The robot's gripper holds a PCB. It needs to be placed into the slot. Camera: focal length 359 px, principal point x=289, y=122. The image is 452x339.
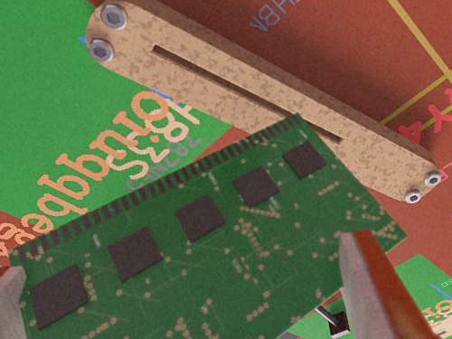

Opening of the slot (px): x=257, y=99
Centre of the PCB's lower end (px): x=177, y=171
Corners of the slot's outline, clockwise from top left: x=156, y=45, x=341, y=138, x=337, y=142, x=153, y=52
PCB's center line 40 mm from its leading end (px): x=268, y=329
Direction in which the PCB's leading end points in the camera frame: [-0.57, -0.66, 0.48]
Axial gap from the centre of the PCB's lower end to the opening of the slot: 36.9 mm
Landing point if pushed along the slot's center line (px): x=196, y=93

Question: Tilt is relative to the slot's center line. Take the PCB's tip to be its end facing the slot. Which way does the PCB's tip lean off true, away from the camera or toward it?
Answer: Toward

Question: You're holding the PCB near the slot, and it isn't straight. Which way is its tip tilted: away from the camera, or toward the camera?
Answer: toward

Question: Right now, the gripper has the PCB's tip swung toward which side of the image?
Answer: Left

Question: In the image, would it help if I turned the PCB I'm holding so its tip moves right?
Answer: Yes

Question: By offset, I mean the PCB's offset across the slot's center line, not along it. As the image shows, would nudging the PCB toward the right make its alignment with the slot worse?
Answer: No

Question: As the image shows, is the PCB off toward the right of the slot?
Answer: No

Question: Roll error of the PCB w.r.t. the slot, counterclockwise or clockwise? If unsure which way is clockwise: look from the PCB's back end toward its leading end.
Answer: Counterclockwise
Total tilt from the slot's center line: 34°
